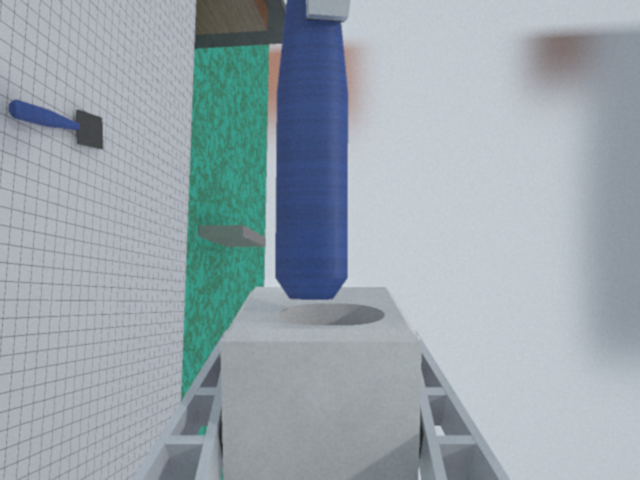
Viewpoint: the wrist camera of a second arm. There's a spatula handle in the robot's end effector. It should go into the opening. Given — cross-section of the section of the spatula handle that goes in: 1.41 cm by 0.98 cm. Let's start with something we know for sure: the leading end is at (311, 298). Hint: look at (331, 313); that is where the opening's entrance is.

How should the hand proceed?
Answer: Swing the spatula handle's rear end 10 degrees closer to the camera, pivoting on its leading end. Twist it 9 degrees counterclockwise, as seen from its rear end. Shift the spatula handle 3.9 mm right. Then guide it straight in.
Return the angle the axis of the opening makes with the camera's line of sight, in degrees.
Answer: 75
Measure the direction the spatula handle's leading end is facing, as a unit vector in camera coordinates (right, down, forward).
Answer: [0.00, 1.00, -0.05]
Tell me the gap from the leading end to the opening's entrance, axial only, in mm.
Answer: 3.5
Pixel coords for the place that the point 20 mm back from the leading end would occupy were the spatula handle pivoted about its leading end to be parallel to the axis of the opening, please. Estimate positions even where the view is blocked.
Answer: (311, 193)
